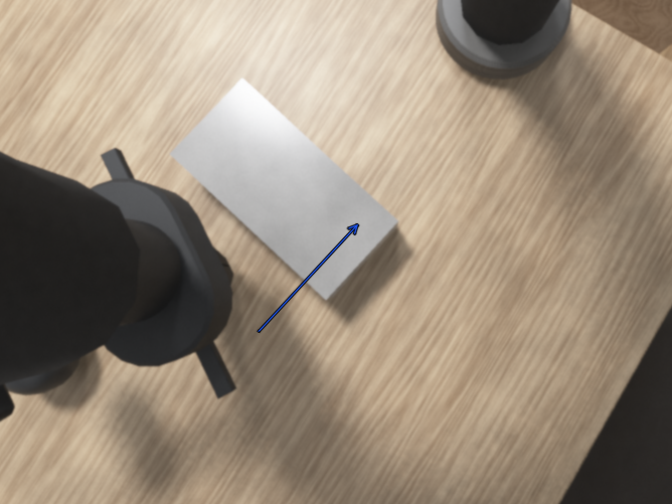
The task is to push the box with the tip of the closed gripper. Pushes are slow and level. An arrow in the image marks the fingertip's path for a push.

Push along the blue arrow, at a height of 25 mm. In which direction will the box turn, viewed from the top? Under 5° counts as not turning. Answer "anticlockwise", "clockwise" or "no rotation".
anticlockwise
